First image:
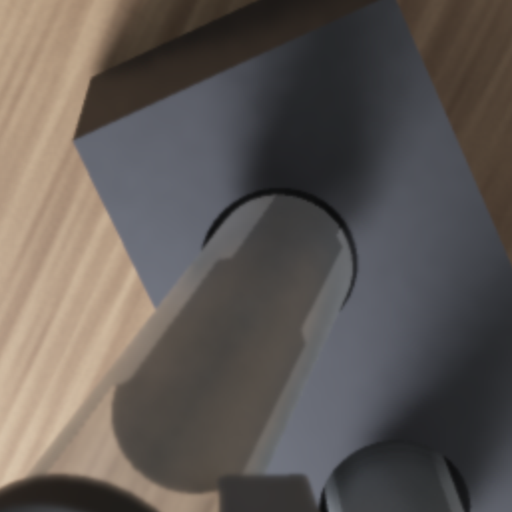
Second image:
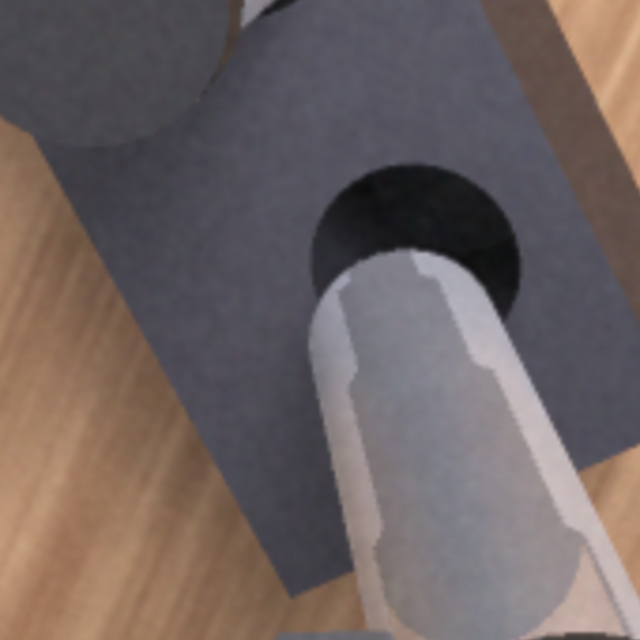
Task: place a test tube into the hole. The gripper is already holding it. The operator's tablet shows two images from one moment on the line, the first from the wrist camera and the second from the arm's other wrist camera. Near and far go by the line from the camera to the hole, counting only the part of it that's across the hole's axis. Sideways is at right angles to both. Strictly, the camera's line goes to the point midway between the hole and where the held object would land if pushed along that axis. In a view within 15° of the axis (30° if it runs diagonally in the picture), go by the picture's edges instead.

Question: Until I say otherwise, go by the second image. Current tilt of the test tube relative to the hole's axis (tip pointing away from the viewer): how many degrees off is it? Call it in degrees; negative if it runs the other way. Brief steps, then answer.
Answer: Tip at [403, 338]
50 mm back along its center line: [482, 562]
If it were straight, that would be at [304, 575]
The difference has a component of 70.2 px toward the viewer
At about 14.24 px/mm, that's 70.2 / 14.24 = 4.9 mm
Its rear end leans asin(4.9 / 50) = 6° that way, so its tip points away from the viewer
=> +6
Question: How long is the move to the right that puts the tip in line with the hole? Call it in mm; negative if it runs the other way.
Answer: -1.5
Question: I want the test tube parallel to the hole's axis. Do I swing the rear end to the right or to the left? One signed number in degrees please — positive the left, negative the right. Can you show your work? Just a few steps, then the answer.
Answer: Tip at [403, 338]
50 mm back along its center line: [482, 562]
If it were straight, that would be at [304, 575]
The difference has a component of 157.8 px to the right
At about 15.43 px/mm, that's 157.8 / 15.43 = 10.2 mm
Its rear end leans asin(10.2 / 50) = 12° that way, so its tip points to the left
=> +12
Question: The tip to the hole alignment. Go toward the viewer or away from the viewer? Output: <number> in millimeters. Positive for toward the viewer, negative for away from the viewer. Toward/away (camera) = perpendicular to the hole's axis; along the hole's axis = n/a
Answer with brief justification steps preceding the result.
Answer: The second image: tip at [403, 338], hole at [415, 266]
The first image: tip at [283, 261], hole at [278, 264]
Let g be the gap along the axis, d the offset away from the second image's camera, and s the offset to the right in the second image
s ≈ 1.5 mm
In the second image it looks 6.1 mm out along the axis: 0.3 g + 0.95 d - 0.01 s = 6.1
In the first image it looks -0.2 mm out along the axis: 0.29 g - 0.78 d - 0.55 s = -0.2
Solving: g = 10.5 mm, d = 3.1 mm
=> +3.1
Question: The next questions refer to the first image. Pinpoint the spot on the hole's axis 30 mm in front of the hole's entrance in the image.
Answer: [294, 348]
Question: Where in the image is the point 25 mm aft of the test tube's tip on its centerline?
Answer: [240, 333]
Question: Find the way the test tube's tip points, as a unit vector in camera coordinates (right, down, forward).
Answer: [0.22, -0.24, 0.95]
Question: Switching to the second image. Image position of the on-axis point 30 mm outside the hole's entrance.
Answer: [368, 373]
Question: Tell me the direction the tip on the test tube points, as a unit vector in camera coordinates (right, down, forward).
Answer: [-0.24, -0.25, 0.94]
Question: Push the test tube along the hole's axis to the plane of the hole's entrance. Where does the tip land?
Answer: [418, 302]
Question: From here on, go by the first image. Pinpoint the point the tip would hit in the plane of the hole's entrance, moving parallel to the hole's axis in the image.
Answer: [278, 236]
